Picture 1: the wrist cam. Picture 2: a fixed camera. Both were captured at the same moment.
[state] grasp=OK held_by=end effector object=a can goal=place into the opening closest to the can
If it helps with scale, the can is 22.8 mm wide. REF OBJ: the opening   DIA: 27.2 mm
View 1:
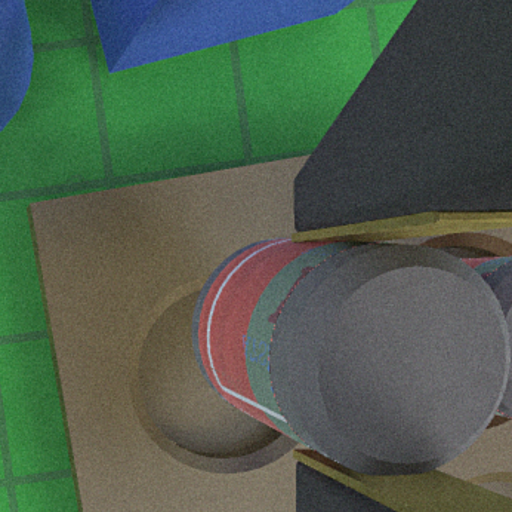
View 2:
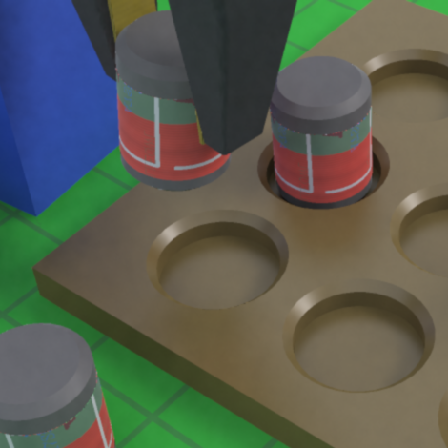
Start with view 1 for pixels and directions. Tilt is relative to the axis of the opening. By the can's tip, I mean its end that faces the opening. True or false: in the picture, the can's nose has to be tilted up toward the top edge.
False
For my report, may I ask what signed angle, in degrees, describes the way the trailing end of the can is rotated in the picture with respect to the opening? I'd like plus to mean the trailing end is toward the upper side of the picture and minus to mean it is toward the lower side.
-3°
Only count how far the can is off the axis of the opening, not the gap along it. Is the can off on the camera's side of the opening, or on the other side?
the camera's side
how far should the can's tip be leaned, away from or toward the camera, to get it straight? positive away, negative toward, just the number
+6°
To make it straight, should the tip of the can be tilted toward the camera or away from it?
The tip should be tilted 6° away from the camera.
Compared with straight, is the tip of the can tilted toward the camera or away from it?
The tip is tilted 6° toward the camera.
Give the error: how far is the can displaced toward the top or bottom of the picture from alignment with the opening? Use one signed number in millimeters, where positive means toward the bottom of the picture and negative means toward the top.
-8 mm
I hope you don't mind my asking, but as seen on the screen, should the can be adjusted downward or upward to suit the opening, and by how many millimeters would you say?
Downward, 8 mm
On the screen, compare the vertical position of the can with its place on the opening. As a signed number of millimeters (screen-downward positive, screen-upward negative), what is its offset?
-8 mm
